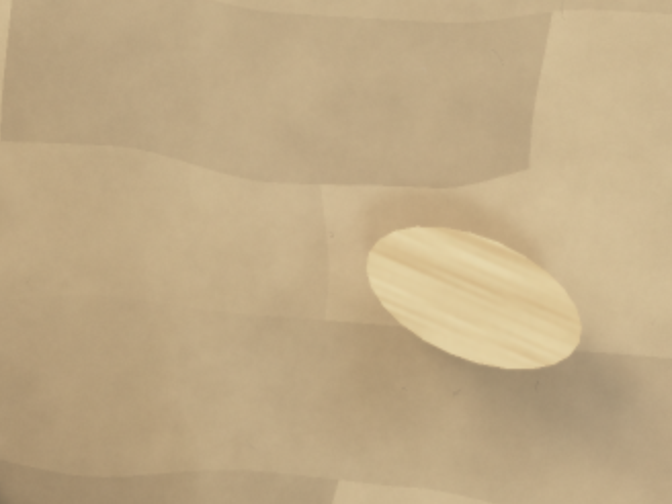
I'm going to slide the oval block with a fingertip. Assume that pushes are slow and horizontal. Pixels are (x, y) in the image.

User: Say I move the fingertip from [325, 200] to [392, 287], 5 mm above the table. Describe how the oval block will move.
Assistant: It slides, and turns counterclockwise by about 25° (seen from above).
